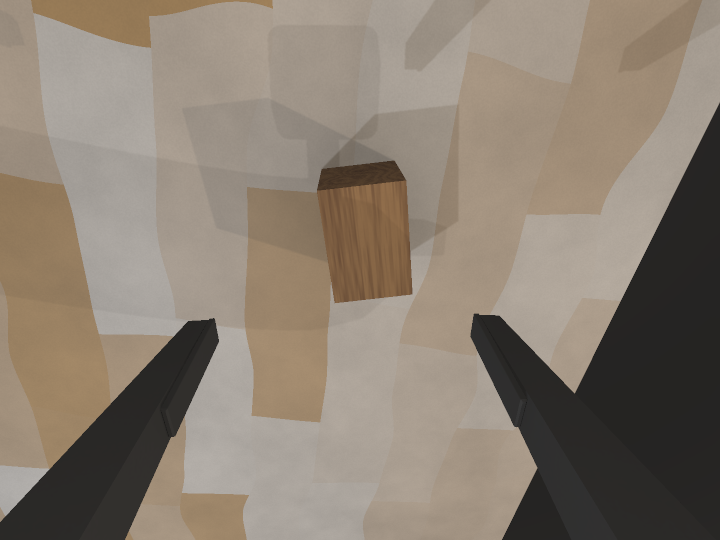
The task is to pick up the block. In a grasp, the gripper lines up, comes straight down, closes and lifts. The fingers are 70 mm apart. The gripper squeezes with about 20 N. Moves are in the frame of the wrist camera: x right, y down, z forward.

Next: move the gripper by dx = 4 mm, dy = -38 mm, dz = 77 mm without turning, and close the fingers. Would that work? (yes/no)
yes

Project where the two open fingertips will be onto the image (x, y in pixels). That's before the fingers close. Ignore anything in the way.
[286, 222] and [434, 221]

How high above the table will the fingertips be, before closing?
16 mm
